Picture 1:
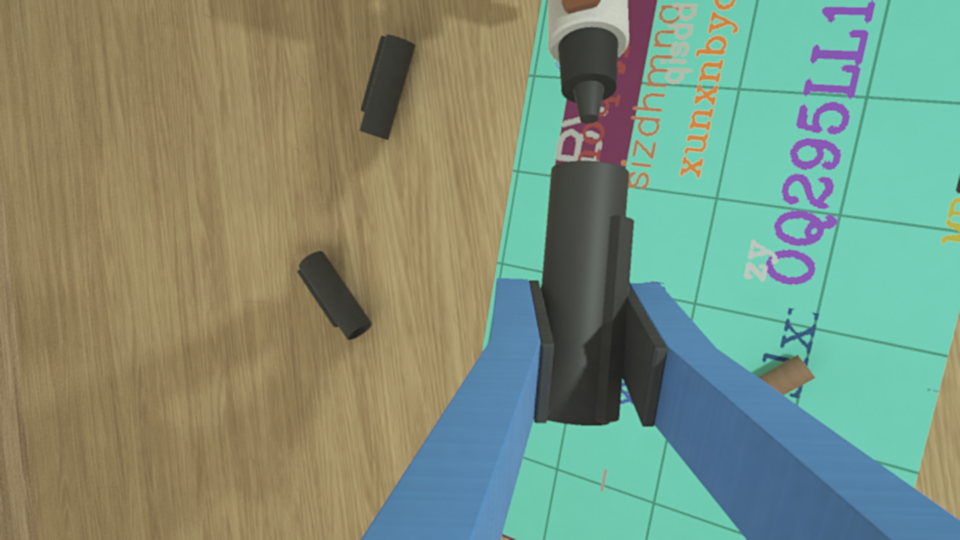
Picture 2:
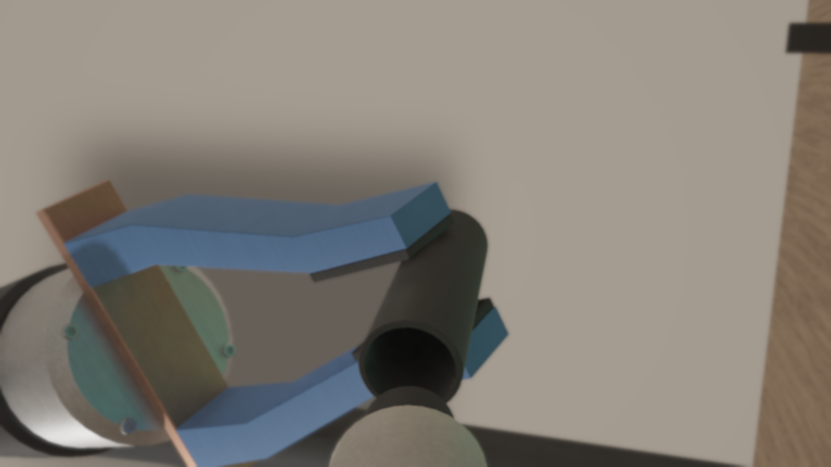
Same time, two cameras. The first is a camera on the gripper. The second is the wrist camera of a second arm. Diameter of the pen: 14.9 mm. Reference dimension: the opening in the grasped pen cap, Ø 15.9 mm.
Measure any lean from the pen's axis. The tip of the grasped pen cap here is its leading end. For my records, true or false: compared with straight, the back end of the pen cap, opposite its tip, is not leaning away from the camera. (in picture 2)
True

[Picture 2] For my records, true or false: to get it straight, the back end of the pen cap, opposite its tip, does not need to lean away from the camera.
False

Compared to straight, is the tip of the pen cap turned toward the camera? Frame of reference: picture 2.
No

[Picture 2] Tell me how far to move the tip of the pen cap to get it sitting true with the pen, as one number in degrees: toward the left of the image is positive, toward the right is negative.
-9°

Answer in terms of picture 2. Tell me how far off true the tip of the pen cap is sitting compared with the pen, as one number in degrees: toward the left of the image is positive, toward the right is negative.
9°

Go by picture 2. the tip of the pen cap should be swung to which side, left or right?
right
